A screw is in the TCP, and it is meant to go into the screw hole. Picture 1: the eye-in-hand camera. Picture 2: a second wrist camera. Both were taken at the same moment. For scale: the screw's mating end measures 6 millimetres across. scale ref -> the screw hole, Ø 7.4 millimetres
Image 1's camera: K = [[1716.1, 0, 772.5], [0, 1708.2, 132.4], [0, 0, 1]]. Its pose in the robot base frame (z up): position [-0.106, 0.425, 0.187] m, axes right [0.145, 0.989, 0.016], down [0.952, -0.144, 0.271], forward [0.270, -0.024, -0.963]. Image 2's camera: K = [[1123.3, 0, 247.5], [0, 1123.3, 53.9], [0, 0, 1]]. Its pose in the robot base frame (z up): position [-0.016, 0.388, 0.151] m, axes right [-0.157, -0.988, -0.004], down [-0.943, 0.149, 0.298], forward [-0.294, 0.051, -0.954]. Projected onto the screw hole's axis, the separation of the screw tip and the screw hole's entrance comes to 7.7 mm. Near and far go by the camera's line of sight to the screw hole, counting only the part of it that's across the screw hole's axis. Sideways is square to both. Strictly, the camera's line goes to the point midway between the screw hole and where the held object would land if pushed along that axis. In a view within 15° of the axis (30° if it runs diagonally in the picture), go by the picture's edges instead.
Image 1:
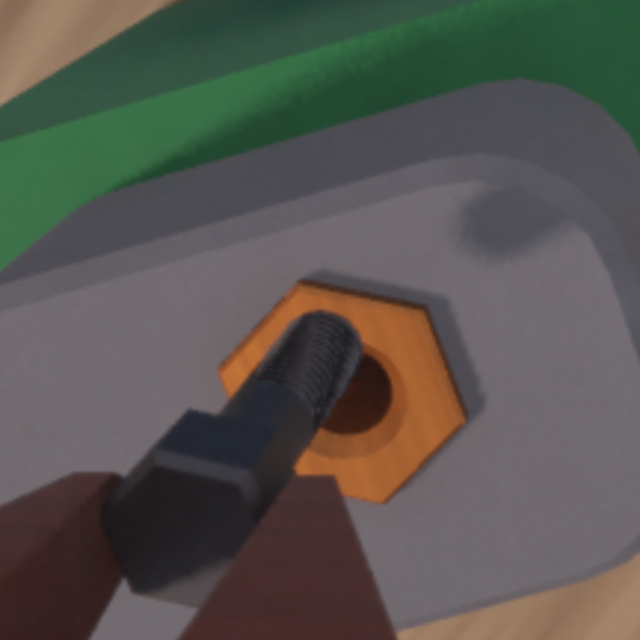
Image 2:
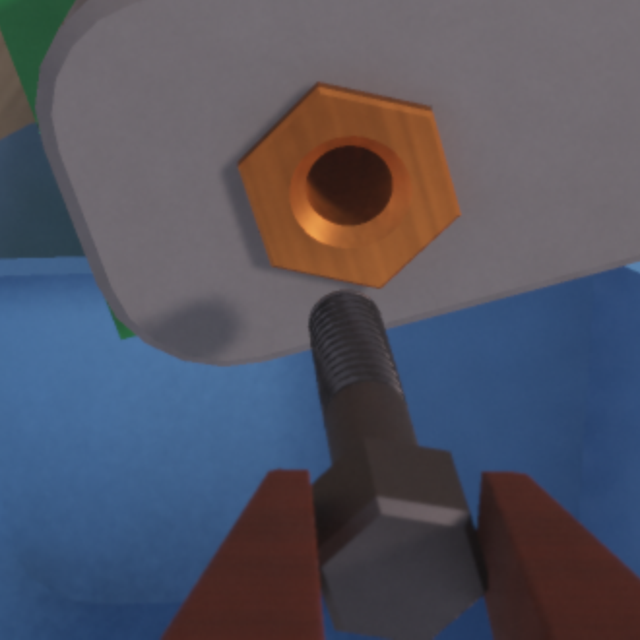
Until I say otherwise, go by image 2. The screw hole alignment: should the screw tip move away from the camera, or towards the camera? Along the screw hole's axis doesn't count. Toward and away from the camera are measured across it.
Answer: Towards
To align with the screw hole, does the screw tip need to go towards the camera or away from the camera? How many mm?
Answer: Towards, 7 mm
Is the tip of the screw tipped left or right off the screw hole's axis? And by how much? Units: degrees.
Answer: Left, 2.4 degrees
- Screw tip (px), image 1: x=323, y=346
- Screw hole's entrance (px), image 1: x=340, y=399
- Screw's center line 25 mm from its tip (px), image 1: x=202, y=516
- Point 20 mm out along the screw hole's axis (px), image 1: x=271, y=526
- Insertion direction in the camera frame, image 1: [-0.02, -0.27, 0.96]
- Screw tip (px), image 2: x=344, y=321
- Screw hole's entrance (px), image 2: x=350, y=193
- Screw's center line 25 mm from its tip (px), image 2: x=396, y=547
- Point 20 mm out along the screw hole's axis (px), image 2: x=375, y=317
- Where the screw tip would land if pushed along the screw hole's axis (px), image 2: x=337, y=274
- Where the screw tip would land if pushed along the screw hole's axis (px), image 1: x=347, y=307
